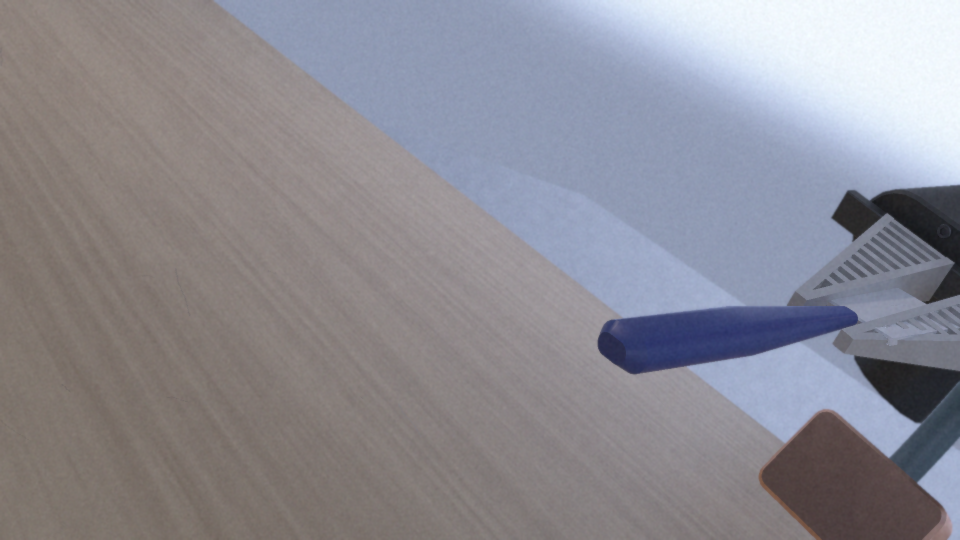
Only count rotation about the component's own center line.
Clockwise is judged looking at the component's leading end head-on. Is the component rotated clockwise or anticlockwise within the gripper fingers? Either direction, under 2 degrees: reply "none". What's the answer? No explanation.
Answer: Anticlockwise

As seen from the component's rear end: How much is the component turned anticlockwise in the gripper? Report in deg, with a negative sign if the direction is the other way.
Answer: -9

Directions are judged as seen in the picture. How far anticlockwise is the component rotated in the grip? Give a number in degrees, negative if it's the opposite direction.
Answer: +9

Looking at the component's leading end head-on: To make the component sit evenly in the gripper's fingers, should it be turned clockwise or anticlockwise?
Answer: Clockwise
